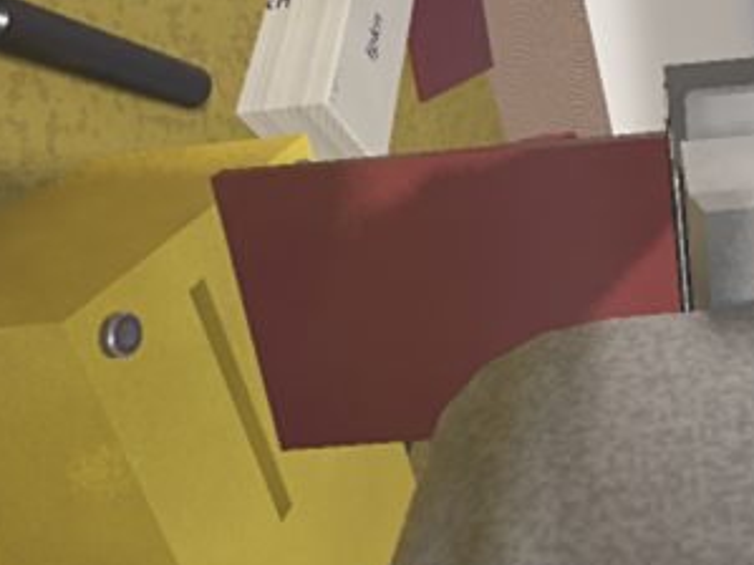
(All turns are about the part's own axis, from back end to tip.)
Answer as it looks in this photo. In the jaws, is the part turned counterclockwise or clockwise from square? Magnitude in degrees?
clockwise, 5 deg
